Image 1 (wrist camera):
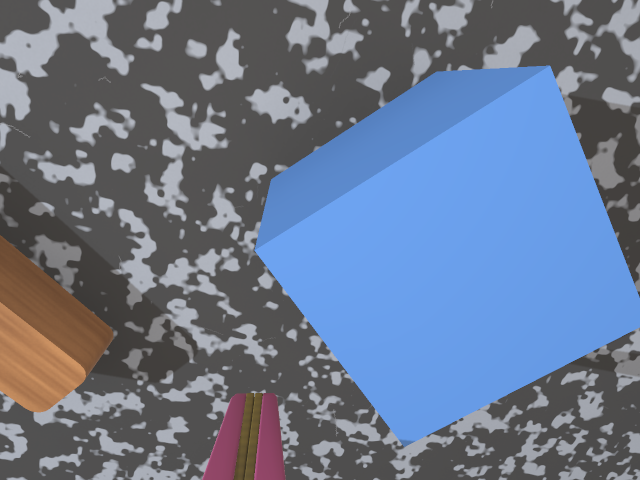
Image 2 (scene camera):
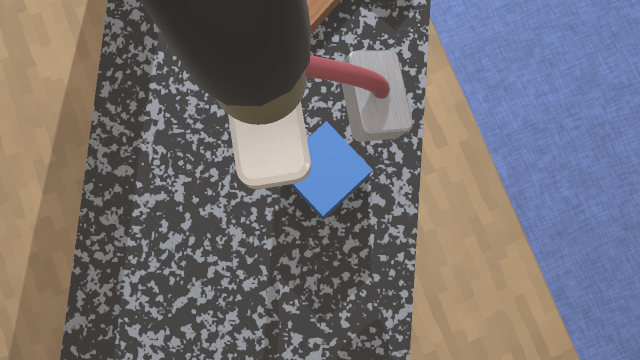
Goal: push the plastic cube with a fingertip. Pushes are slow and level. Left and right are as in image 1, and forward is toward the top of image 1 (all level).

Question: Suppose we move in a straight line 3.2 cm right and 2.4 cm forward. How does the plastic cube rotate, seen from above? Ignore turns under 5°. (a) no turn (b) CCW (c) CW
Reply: a
